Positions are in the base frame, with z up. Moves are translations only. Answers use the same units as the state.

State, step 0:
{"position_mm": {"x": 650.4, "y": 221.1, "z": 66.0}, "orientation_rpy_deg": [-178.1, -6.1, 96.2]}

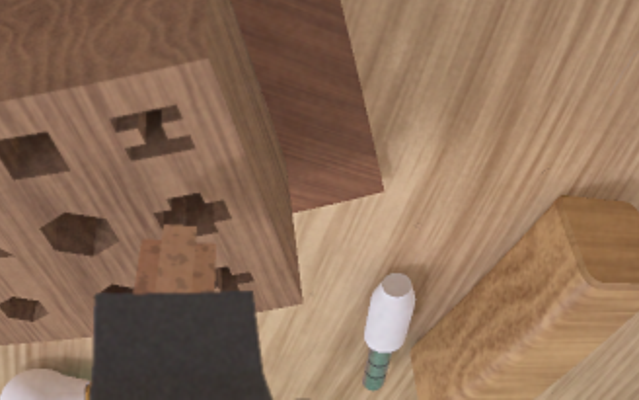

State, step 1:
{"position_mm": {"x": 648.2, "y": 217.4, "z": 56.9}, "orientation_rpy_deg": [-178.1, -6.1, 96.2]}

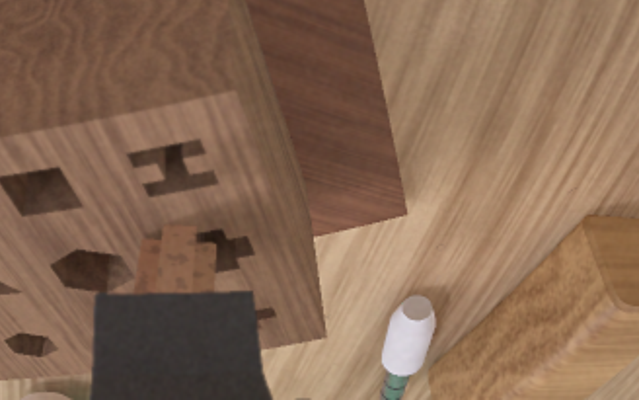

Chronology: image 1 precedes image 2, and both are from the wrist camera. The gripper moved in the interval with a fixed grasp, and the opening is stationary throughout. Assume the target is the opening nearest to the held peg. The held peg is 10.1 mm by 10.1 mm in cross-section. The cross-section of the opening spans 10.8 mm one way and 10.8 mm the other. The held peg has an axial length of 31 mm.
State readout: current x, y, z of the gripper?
{"x": 648.2, "y": 217.4, "z": 56.9}
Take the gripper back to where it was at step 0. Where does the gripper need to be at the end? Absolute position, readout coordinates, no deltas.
{"x": 650.4, "y": 221.1, "z": 66.0}
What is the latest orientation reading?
[-178.1, -6.1, 96.2]
